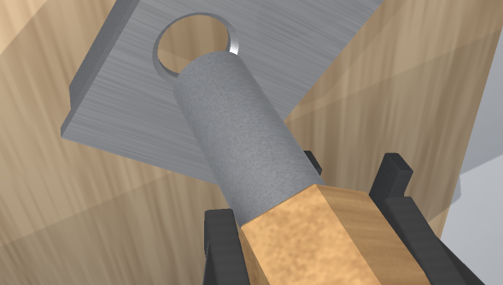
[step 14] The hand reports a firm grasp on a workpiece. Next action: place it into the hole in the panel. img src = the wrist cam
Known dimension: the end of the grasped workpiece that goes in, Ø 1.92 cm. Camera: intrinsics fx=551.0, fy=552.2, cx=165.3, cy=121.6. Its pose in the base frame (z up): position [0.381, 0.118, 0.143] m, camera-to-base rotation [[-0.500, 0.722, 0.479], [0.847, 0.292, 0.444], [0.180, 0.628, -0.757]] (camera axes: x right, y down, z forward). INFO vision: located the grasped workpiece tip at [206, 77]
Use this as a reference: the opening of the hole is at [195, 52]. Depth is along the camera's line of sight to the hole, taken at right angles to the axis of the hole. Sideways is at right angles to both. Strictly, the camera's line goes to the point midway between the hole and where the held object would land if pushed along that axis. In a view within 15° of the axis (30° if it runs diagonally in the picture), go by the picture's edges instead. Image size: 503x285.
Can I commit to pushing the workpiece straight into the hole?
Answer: No. Swing the workpiece's back end 6 deg left and 9 deg to the near side, pivoting on its tip. Then guide it straight in.
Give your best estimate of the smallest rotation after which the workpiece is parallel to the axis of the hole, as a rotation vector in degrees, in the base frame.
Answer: [11, -1, 0]
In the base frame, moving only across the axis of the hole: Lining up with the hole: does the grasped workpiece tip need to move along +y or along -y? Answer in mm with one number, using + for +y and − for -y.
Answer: -0.2
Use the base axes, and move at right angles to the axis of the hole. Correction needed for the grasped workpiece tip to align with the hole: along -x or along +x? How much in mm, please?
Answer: +x, 0.1 mm
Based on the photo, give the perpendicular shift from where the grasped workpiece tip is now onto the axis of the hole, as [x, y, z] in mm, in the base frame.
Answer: [0.1, -0.2, 0.0]
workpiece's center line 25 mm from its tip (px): [249, 149]
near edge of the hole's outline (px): [183, 22]
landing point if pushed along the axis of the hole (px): [196, 52]
